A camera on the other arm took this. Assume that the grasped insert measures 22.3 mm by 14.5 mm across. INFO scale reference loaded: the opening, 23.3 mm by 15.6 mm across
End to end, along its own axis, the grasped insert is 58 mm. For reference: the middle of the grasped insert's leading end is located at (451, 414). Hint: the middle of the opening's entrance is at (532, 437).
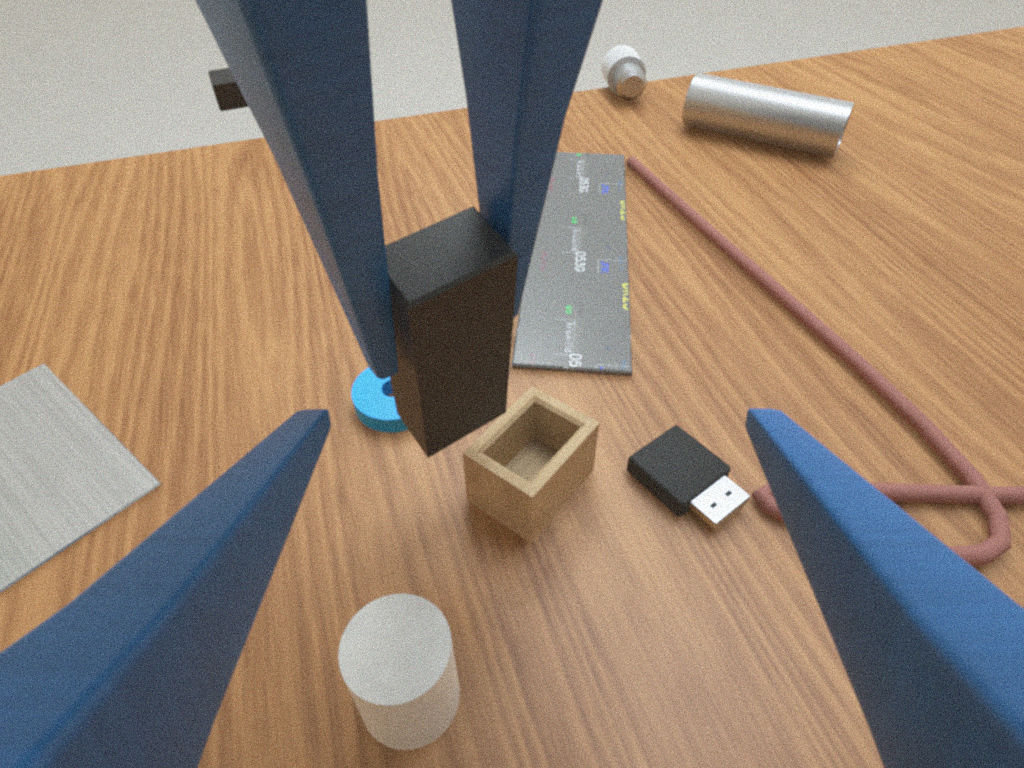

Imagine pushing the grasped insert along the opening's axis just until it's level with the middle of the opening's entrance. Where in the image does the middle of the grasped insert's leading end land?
(455, 452)

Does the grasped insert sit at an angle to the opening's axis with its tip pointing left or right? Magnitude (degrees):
2° left

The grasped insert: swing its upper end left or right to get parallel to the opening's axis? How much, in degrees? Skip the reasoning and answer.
2° left

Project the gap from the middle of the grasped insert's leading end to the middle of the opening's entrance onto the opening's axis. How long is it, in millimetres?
14.9 mm

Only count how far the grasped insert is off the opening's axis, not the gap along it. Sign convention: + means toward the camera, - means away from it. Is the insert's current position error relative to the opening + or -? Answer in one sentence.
The error is +.

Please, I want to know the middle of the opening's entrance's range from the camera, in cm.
18.0 cm

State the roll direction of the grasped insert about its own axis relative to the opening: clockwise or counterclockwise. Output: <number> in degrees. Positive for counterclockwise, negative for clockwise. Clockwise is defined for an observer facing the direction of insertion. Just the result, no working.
-17

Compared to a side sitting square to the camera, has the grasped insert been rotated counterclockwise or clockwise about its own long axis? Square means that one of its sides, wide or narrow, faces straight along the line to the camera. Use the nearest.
counterclockwise

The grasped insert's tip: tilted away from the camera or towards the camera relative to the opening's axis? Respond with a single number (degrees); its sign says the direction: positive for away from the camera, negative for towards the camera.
12

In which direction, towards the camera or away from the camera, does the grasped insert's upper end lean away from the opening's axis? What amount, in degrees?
12° towards

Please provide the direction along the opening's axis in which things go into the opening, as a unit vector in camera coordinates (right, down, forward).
[0.01, 0.71, 0.71]

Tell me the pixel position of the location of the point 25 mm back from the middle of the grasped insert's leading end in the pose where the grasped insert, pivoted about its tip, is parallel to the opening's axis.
(443, 338)

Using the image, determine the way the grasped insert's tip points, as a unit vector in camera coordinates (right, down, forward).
[-0.04, 0.54, 0.84]
